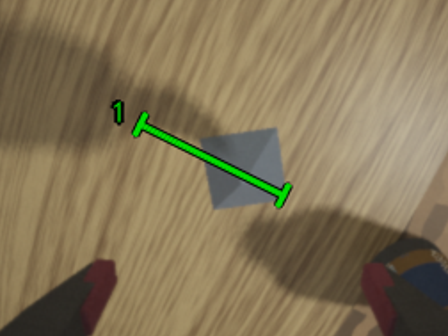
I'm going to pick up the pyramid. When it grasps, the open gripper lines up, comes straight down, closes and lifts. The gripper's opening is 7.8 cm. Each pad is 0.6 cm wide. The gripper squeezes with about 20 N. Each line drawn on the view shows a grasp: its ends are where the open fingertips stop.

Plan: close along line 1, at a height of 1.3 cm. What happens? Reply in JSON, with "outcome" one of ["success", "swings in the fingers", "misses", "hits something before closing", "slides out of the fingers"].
{"outcome": "slides out of the fingers"}
